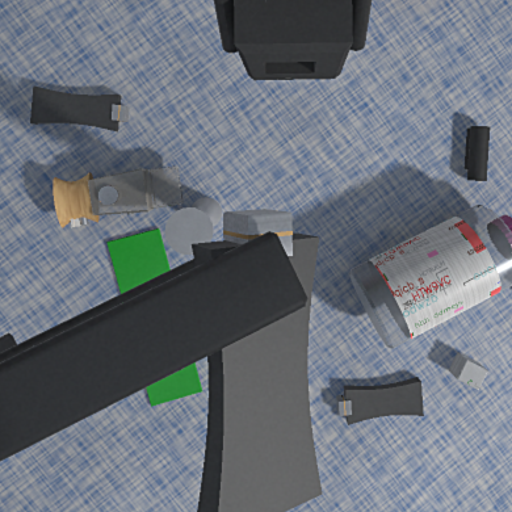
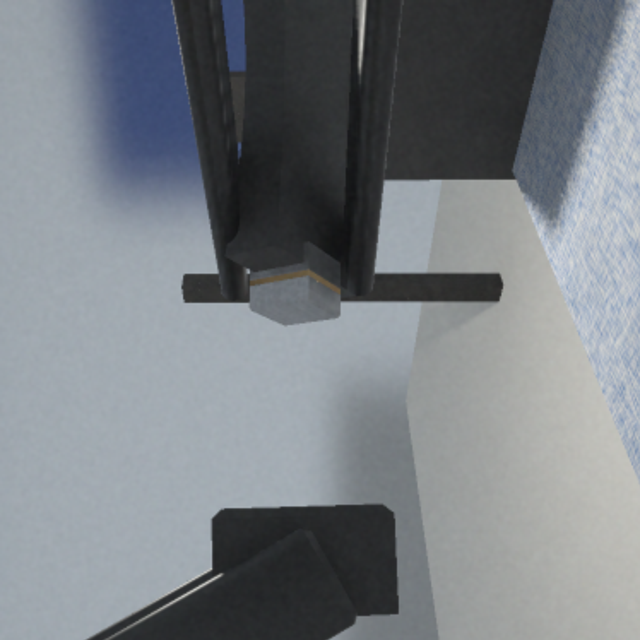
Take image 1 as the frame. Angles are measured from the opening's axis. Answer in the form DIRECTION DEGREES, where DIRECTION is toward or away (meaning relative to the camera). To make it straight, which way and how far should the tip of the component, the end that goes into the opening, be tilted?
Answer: away 3

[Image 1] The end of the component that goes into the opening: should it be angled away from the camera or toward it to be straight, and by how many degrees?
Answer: Away from the camera, 3°

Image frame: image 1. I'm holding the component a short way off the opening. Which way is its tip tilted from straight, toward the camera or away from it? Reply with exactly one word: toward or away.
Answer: toward

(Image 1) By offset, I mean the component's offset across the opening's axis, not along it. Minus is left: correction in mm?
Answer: 7.1 mm
